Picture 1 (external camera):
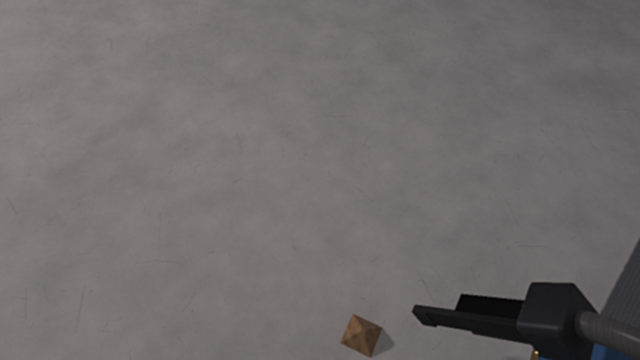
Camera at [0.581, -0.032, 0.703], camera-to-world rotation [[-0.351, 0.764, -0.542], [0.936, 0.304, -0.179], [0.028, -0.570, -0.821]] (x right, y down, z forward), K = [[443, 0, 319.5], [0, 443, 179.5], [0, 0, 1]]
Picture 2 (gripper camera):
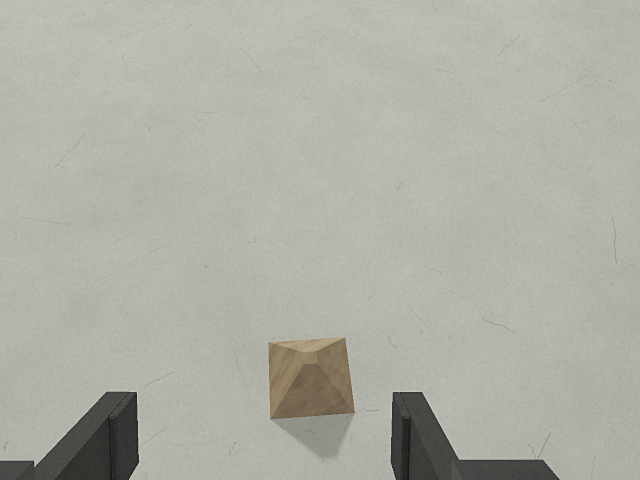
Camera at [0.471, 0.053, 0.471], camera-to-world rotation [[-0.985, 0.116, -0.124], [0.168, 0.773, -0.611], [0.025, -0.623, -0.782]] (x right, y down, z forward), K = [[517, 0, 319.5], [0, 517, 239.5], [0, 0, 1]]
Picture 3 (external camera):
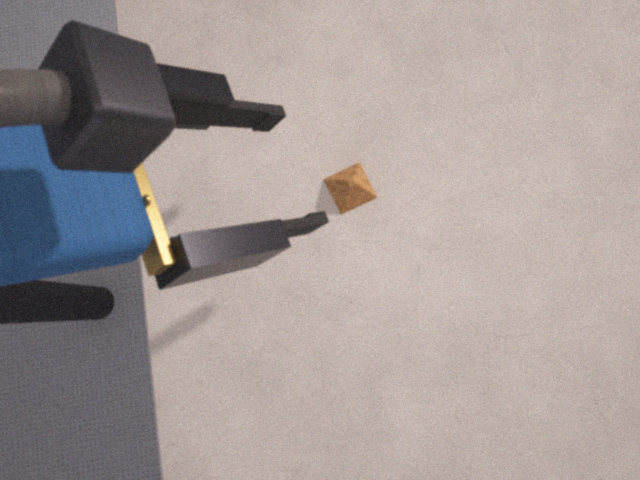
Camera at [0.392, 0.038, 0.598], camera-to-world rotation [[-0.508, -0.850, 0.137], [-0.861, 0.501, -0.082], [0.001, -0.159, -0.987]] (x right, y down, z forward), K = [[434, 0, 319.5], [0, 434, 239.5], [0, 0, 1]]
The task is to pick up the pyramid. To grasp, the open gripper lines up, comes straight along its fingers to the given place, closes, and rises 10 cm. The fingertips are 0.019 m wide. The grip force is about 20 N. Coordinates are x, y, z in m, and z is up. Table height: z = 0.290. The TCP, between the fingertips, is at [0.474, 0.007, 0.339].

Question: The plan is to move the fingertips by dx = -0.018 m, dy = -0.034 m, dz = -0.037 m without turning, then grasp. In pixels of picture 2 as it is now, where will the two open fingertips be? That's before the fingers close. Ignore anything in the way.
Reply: [222, 358] and [402, 358]

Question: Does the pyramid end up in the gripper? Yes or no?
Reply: No
